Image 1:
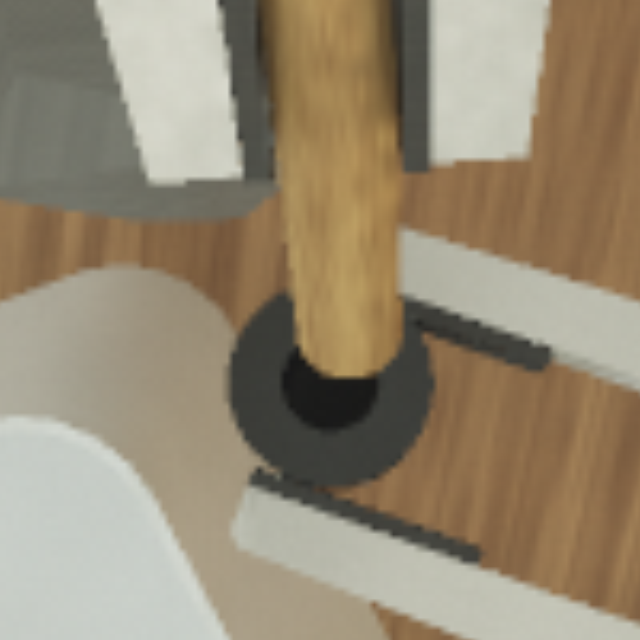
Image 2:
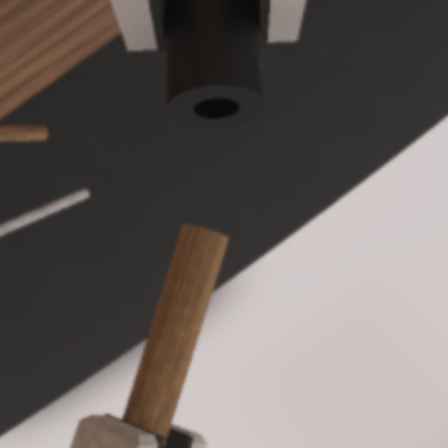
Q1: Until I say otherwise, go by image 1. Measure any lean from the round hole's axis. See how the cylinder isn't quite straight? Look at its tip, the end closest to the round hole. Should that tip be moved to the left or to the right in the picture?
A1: Left
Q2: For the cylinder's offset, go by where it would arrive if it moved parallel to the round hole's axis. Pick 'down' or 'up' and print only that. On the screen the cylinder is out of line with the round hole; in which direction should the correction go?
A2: down
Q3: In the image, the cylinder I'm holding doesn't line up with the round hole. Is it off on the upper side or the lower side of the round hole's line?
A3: upper
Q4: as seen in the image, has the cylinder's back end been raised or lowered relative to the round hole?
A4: it's been raised.
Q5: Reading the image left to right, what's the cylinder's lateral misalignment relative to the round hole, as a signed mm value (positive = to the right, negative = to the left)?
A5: +2.0 mm
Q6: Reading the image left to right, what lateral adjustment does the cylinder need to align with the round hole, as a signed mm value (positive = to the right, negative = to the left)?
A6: -2.0 mm
